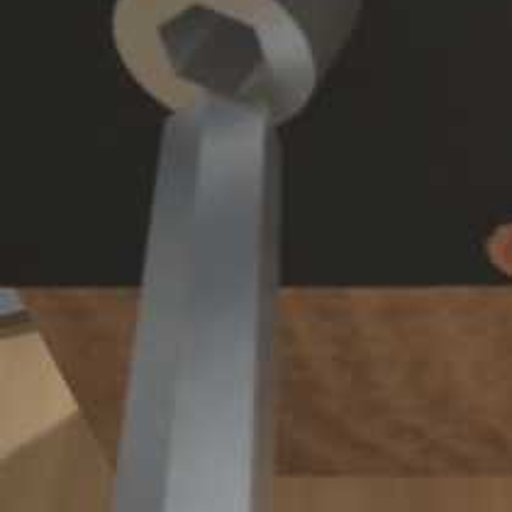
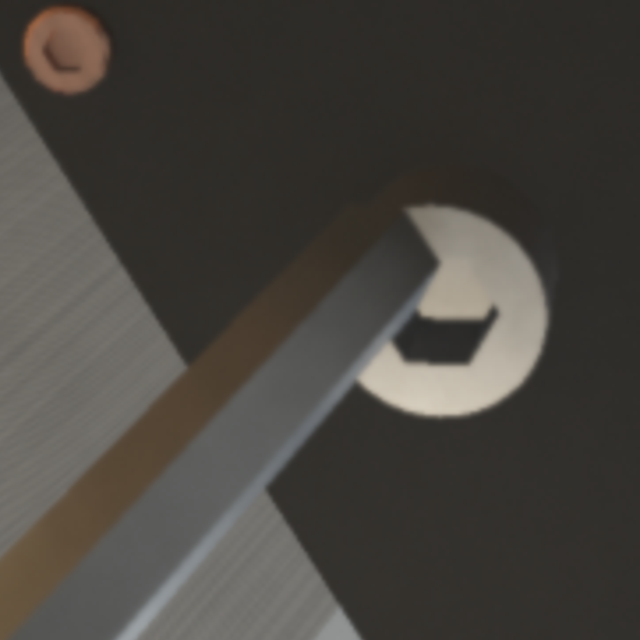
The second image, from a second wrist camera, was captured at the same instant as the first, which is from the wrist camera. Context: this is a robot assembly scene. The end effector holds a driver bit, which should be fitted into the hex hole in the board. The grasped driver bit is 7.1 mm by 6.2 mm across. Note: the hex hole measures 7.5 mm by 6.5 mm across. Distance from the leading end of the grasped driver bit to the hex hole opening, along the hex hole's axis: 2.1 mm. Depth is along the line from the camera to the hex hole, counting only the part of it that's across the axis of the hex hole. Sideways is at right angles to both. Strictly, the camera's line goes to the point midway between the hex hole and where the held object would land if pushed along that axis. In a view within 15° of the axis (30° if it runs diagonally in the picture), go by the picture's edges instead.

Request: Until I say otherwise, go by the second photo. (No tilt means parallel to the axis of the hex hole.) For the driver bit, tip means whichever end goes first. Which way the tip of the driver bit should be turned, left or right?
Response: It should be turned to the left.
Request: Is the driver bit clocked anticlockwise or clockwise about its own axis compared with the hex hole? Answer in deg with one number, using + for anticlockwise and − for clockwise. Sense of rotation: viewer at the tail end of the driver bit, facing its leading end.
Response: +0.6
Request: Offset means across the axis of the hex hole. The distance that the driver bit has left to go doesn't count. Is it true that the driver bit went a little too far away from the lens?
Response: No
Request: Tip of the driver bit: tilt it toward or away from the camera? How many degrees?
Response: Away, 17.5°
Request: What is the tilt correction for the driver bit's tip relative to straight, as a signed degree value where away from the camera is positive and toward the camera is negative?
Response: +17.5°
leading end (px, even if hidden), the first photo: (224, 129)
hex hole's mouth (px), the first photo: (214, 51)
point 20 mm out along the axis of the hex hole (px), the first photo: (65, 245)
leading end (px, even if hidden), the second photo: (386, 252)
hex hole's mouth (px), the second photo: (435, 311)
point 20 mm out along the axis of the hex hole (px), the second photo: (386, 442)
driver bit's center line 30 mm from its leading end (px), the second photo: (113, 551)
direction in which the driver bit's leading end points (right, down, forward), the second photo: [0.49, -0.36, 0.79]
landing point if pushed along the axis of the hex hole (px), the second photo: (391, 241)
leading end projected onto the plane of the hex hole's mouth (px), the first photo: (236, 112)
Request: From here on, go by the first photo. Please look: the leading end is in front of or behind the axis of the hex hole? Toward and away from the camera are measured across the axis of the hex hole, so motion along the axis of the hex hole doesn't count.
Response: behind
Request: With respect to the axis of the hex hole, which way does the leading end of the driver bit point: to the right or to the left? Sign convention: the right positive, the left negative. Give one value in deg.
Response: -13.9
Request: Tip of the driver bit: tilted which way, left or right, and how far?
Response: 13.9° to the left
